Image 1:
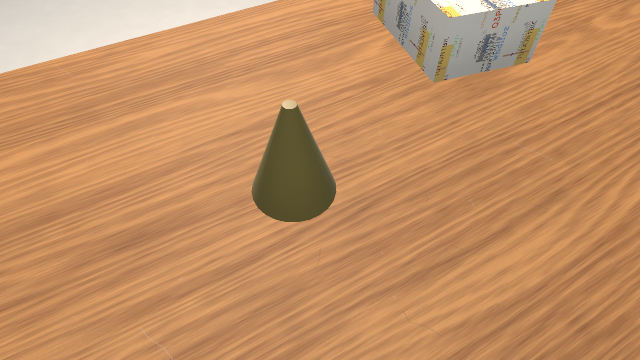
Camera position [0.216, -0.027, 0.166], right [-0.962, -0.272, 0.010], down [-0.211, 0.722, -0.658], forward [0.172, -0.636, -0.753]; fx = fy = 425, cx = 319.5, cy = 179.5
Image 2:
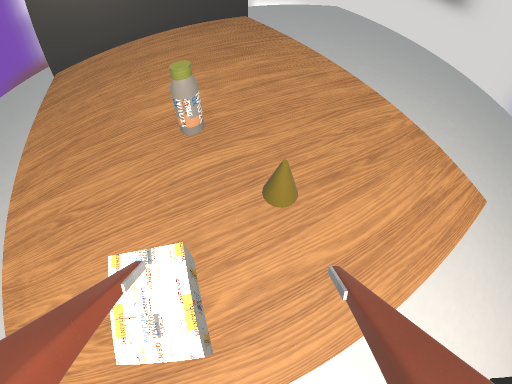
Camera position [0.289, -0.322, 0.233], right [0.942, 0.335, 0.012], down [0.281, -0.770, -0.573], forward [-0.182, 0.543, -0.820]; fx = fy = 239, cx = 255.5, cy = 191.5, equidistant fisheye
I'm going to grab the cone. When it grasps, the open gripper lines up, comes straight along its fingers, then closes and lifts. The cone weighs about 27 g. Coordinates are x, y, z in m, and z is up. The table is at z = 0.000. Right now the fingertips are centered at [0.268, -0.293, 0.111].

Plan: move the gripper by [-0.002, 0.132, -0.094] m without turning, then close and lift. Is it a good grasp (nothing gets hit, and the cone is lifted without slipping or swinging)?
Yes.

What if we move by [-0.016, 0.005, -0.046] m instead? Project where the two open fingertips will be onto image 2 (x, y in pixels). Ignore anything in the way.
[155, 270] and [290, 275]

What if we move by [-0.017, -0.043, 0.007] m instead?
[84, 312] and [274, 337]
